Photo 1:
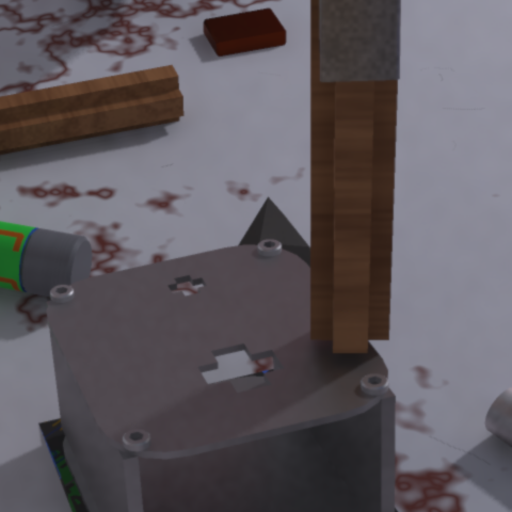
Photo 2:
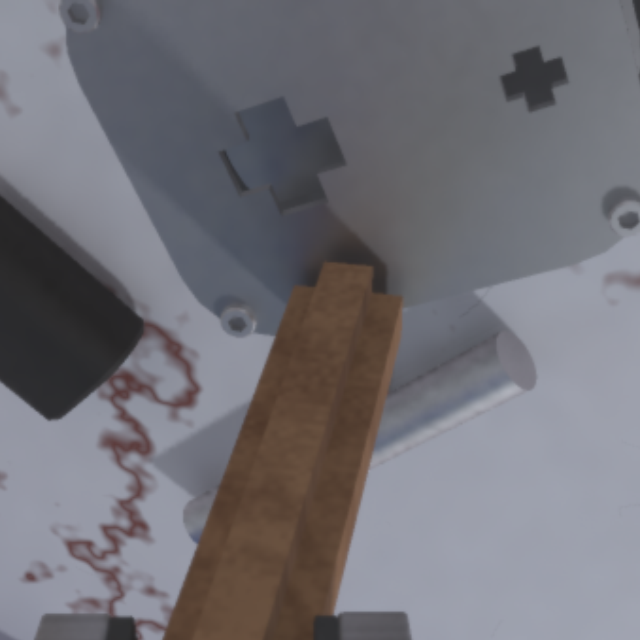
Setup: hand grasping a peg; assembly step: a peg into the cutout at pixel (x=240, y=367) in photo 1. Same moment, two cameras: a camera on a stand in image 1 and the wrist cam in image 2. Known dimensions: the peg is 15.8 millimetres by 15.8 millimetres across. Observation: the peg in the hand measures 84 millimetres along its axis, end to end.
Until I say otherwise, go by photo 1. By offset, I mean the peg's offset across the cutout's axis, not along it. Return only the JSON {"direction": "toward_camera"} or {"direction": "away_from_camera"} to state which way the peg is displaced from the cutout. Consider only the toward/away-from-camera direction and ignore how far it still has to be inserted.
{"direction": "away_from_camera"}
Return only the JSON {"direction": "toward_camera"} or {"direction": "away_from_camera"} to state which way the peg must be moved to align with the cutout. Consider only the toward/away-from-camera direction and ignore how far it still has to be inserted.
{"direction": "toward_camera"}
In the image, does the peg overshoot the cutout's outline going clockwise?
Yes.
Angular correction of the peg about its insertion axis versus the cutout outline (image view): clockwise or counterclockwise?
counterclockwise
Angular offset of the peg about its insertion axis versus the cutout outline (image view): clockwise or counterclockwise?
clockwise
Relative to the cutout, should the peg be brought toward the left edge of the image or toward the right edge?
It should be brought toward the left edge.
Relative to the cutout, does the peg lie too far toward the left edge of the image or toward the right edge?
It lies too far toward the right edge.
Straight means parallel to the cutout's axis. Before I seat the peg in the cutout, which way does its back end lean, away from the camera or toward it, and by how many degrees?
Toward the camera, by 3 degrees.
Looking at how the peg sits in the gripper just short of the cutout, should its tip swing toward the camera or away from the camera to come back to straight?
Its tip should swing 3° toward the camera.
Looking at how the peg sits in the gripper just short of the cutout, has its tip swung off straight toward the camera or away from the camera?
Its tip has swung 3° away from the camera.
